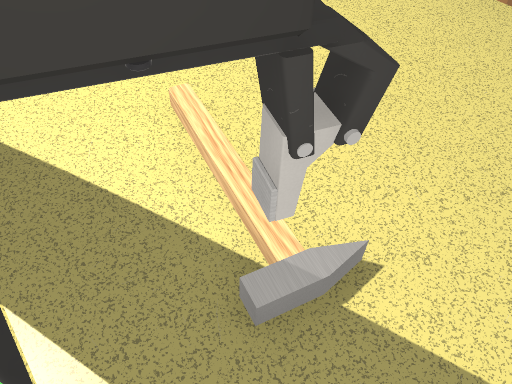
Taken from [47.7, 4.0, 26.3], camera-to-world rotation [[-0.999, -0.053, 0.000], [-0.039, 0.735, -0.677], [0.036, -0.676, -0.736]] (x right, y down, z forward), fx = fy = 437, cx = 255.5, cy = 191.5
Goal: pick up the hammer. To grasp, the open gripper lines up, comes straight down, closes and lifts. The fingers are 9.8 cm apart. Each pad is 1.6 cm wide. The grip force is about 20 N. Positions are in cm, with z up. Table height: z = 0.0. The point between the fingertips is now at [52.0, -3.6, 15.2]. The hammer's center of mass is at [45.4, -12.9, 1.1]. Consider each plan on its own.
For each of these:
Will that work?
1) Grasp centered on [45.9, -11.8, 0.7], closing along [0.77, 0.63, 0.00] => Yes
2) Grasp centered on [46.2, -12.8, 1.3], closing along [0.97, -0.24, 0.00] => Yes
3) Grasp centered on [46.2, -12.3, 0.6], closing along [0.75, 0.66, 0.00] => Yes
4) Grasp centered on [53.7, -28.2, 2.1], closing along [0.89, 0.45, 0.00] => No
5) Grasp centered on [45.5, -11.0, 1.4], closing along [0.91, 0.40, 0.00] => No
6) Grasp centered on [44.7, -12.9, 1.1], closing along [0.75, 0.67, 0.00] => Yes
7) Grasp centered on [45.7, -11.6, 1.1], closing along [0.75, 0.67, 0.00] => Yes
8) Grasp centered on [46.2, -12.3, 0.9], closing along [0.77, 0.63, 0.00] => Yes
